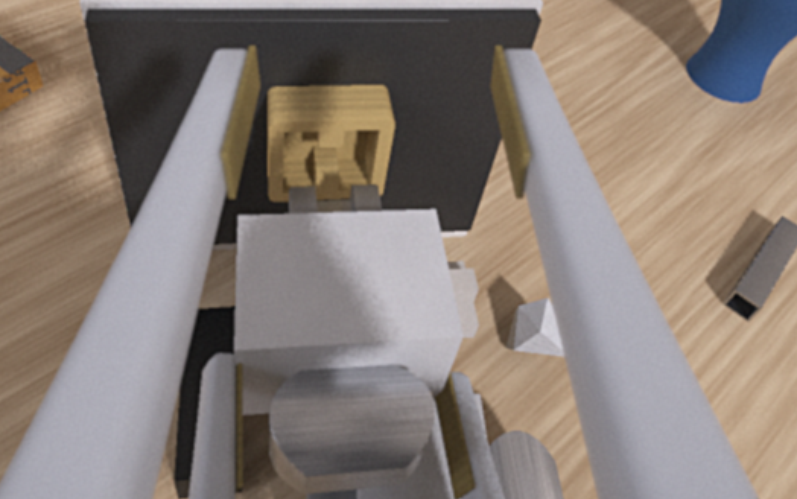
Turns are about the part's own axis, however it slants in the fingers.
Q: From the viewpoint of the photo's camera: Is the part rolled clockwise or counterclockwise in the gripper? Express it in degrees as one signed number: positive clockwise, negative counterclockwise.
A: -19
